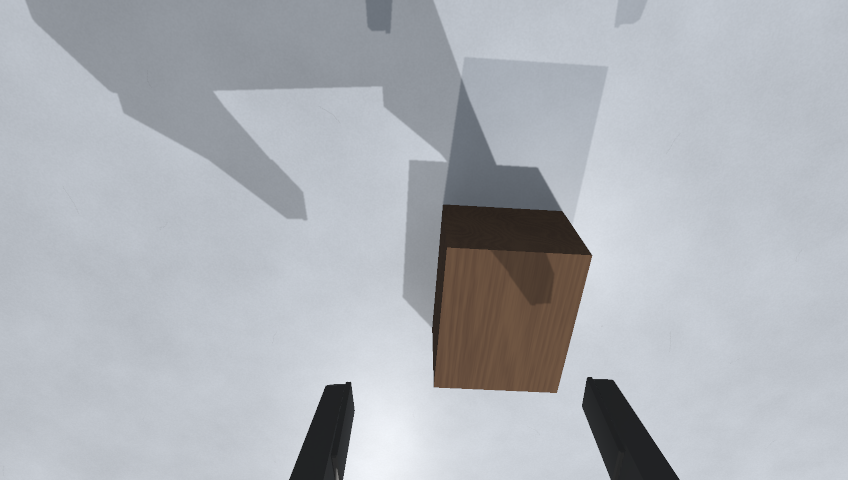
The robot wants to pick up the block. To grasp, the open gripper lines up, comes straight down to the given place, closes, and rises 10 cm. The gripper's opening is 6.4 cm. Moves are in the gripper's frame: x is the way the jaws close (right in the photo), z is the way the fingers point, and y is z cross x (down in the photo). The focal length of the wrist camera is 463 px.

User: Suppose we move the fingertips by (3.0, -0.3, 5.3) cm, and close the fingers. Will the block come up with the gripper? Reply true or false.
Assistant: false
